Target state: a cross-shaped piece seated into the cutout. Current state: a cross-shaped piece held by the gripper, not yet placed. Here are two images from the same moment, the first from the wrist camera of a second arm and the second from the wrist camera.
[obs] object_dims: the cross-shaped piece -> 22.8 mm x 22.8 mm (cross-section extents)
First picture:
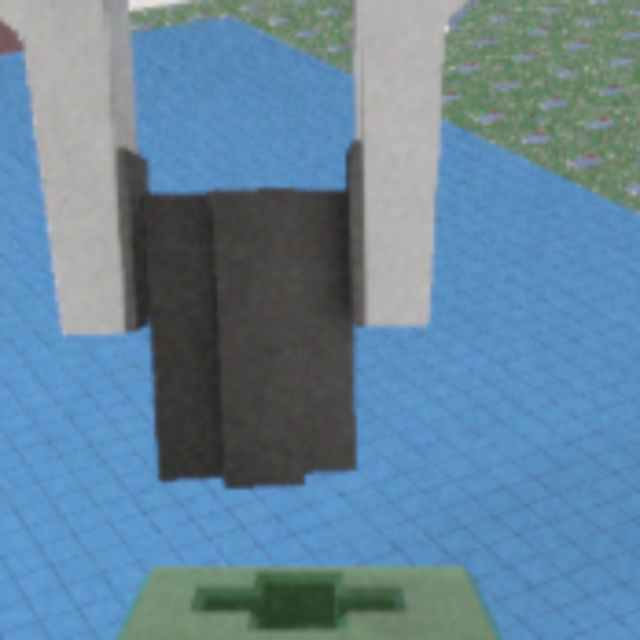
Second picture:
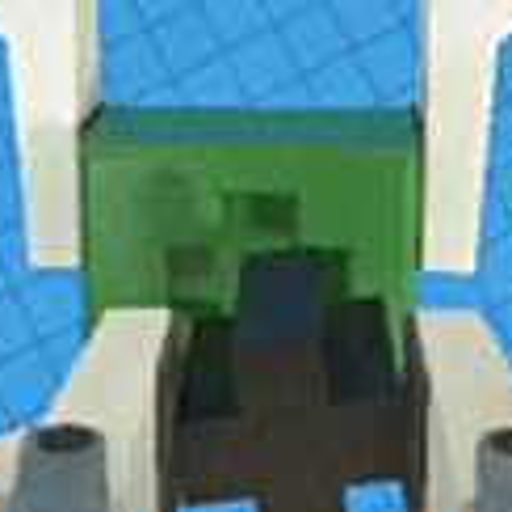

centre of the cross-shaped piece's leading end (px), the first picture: x=255, y=469
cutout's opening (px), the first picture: x=298, y=599
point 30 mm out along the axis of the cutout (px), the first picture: x=298, y=345
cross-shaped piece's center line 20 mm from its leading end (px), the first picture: x=248, y=297
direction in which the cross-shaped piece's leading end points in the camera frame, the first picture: [0.03, 0.97, 0.23]
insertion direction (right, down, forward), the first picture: [0.00, 0.97, 0.23]
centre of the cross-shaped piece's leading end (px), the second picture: x=292, y=341
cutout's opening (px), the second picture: x=256, y=285
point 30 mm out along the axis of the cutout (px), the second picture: x=241, y=369
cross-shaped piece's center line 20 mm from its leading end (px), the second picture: x=291, y=406
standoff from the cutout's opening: 15 mm
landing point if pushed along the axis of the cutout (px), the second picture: x=295, y=301
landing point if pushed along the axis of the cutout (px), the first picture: x=256, y=595
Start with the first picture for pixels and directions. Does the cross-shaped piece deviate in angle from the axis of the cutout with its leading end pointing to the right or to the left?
right
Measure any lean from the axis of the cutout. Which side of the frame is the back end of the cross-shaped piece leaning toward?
Left
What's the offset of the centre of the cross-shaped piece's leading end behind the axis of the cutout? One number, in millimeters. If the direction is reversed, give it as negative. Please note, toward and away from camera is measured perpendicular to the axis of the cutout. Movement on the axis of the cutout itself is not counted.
2
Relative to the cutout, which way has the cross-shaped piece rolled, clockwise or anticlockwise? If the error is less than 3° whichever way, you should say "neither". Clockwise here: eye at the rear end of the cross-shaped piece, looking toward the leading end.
anticlockwise
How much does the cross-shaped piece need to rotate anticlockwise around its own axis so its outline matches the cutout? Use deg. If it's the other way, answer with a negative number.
-8
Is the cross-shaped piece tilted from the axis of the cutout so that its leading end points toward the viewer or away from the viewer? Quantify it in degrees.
0°
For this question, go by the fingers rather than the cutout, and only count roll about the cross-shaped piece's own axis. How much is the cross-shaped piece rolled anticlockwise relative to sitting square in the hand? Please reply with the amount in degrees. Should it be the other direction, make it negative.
8
